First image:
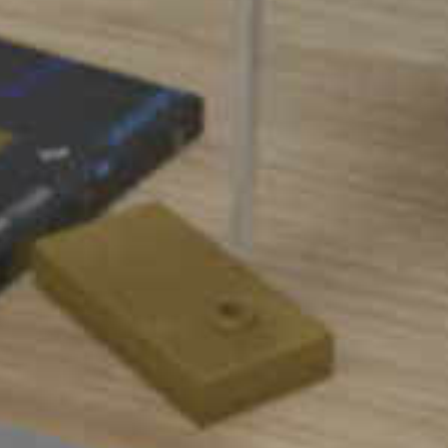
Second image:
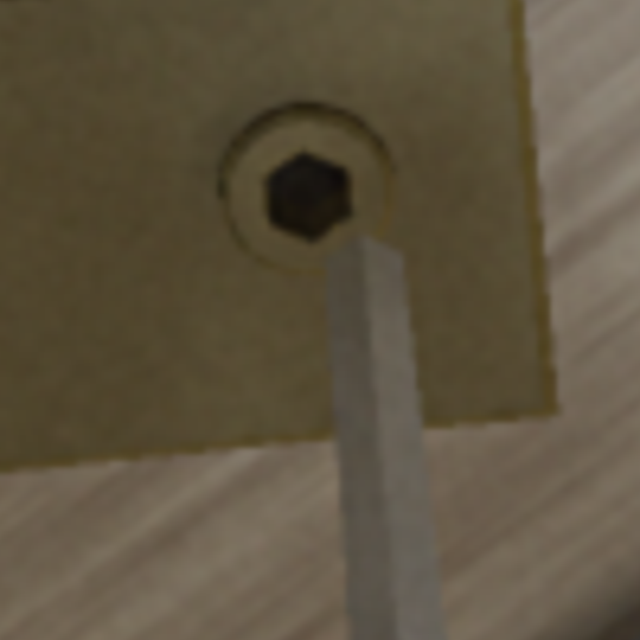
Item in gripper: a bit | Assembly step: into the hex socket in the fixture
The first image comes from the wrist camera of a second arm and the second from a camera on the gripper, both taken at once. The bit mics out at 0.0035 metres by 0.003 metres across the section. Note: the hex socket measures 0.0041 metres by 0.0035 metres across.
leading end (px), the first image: [243, 248]
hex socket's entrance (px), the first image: [231, 309]
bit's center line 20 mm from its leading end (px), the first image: [246, 113]
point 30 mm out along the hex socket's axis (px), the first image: [235, 110]
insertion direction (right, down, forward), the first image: [0.01, 0.86, 0.51]
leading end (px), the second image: [364, 274]
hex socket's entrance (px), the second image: [307, 197]
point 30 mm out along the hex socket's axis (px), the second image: [319, 470]
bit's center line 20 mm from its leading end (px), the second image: [381, 466]
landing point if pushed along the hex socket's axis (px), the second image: [357, 189]
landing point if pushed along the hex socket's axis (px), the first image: [241, 315]

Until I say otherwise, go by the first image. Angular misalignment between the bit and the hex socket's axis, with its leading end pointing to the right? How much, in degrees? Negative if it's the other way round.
0

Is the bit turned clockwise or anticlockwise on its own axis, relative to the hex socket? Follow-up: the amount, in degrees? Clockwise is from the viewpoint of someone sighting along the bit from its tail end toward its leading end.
2° clockwise

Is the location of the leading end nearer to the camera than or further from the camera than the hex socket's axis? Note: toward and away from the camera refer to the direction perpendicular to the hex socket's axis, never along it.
nearer

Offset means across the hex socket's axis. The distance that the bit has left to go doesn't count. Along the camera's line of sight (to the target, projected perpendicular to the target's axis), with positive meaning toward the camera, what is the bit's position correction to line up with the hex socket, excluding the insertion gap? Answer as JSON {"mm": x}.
{"mm": -1.6}

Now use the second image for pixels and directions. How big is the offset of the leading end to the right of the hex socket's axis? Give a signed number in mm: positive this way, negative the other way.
+2.1

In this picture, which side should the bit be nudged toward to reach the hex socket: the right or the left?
It should be nudged toward the left.
